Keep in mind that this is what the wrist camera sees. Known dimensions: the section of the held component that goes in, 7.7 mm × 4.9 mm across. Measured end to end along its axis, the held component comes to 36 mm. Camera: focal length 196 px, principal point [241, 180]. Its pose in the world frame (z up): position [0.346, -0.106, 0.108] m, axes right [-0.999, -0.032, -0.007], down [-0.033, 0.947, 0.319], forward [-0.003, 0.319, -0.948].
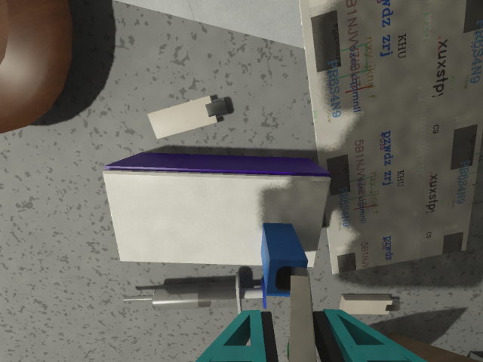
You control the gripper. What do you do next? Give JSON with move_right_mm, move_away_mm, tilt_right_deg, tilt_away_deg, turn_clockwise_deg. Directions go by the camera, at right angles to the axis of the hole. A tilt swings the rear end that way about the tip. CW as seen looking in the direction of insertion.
{"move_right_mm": -4.0, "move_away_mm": 2.5, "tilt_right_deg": 13, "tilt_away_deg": 5, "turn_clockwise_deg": 11}
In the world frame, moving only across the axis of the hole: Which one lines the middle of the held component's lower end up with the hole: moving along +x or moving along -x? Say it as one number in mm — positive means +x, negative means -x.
2.9
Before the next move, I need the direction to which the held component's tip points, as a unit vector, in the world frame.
[-0.24, 0.01, -0.97]
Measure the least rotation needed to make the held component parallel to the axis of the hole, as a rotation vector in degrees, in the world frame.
[0, -14, 0]
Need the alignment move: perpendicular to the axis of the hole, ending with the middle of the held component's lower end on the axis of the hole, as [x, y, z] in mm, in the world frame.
[2.9, 3.7, 0.0]
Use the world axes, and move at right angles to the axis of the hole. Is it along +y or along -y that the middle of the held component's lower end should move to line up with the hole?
+y
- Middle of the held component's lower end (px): [300, 278]
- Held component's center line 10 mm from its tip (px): [301, 310]
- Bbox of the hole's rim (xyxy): [276, 267, 297, 290]
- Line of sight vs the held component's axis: 42.6°
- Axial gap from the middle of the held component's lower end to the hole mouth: 3.3 mm
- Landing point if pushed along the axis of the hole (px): [297, 269]
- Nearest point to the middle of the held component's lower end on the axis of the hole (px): [288, 287]
